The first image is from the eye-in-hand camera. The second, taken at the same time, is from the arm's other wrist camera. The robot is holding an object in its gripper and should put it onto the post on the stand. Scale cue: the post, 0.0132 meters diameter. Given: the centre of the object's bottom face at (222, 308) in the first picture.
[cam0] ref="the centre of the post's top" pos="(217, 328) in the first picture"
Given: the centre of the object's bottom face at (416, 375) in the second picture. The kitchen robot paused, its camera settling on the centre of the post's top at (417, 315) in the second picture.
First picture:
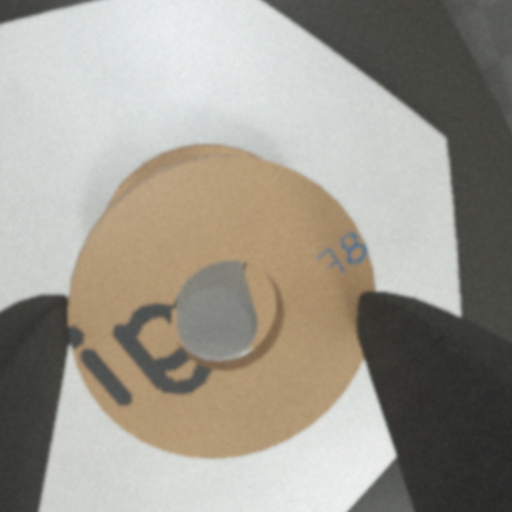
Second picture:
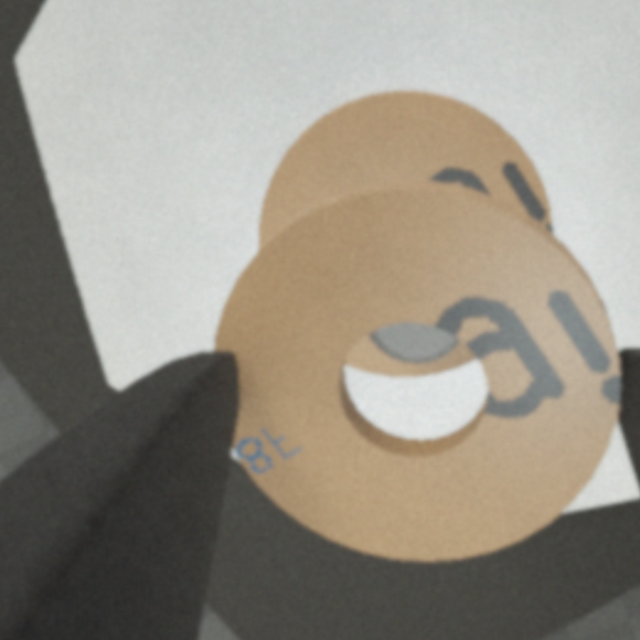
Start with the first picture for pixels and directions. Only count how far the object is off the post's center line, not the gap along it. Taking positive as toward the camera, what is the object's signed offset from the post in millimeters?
+5.4 mm
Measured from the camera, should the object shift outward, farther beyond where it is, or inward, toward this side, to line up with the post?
Outward
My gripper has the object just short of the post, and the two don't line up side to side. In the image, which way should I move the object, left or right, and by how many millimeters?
Left, 1.2 mm
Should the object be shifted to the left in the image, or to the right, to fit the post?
It should be shifted to the left.
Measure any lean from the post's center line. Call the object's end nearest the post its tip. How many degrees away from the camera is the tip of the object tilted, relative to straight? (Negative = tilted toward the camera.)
3°
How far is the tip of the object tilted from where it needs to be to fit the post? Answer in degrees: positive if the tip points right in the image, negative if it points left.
-9°
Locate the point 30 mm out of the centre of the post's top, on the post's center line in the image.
(230, 420)
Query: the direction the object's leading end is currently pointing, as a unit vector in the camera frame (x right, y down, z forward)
[-0.13, -0.33, 0.94]
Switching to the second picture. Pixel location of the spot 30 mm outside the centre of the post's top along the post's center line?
(431, 416)
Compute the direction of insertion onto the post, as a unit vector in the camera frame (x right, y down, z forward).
[0.02, -0.40, 0.92]
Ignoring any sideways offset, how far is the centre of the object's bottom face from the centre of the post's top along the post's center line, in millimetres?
5.4 mm
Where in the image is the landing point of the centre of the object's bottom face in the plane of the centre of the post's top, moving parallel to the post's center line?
(414, 359)
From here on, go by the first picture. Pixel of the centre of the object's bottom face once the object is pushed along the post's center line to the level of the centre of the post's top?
(220, 296)
